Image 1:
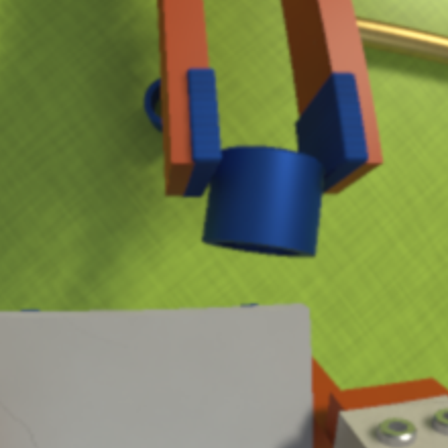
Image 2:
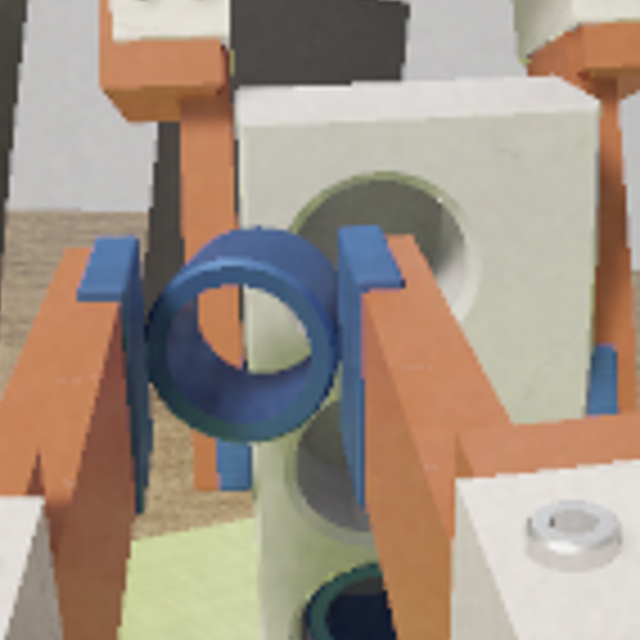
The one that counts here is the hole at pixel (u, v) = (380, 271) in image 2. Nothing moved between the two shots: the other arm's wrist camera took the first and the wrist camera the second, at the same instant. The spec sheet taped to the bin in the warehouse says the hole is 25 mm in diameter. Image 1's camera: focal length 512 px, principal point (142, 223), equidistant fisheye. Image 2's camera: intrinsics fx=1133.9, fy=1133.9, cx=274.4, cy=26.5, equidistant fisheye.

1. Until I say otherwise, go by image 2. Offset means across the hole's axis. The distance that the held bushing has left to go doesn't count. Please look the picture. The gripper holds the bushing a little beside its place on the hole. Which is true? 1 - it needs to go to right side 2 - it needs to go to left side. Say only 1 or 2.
1

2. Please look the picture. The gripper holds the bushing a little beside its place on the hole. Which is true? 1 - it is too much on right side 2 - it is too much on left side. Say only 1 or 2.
2

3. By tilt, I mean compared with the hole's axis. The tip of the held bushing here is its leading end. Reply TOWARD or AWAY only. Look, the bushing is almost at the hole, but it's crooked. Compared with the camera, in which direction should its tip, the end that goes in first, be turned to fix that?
TOWARD

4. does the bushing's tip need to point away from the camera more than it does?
no

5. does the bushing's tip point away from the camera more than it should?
yes

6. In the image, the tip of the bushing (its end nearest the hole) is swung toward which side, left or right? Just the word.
right
